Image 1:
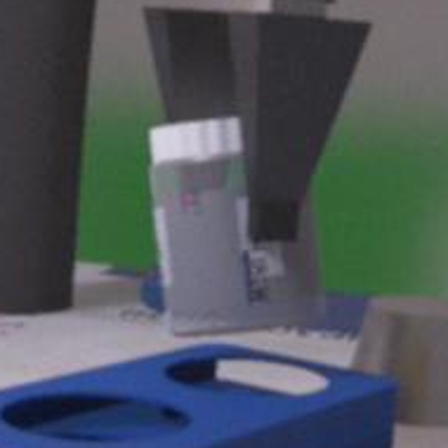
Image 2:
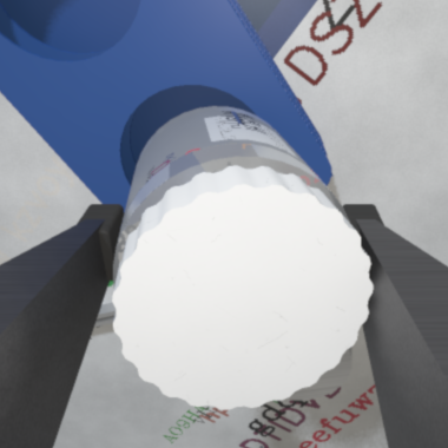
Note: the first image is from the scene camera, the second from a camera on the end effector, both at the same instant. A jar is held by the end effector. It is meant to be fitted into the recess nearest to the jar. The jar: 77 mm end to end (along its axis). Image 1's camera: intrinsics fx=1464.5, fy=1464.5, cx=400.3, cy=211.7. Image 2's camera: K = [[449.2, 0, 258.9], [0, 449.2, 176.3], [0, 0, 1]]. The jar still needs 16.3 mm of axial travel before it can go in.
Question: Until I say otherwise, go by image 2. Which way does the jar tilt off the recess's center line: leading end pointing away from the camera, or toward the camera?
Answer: away
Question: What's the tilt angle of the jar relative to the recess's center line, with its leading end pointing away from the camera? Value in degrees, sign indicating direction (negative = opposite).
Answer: +9
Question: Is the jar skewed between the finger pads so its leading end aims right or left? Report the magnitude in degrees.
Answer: left, 10°
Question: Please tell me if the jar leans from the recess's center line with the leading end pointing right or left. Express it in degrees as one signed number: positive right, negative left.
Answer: -8
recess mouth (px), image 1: (246, 375)
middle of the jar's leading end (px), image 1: (247, 326)
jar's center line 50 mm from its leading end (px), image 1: (233, 194)
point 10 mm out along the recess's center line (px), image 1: (248, 348)
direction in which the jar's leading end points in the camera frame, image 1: [0.10, 0.99, 0.01]
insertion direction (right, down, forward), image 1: [-0.08, 0.99, 0.11]
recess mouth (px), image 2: (196, 159)
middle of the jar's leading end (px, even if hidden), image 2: (216, 184)
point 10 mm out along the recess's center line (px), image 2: (193, 170)
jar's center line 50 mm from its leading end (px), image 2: (233, 248)
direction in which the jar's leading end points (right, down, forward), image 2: [-0.18, -0.33, 0.93]
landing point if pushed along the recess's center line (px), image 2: (220, 166)
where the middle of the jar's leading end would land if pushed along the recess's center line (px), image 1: (244, 369)
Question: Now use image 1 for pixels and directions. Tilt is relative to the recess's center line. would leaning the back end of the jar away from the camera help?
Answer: no
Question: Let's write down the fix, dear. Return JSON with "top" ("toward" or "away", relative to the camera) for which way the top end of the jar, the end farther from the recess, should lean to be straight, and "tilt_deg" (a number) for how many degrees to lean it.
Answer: {"top": "toward", "tilt_deg": 7}
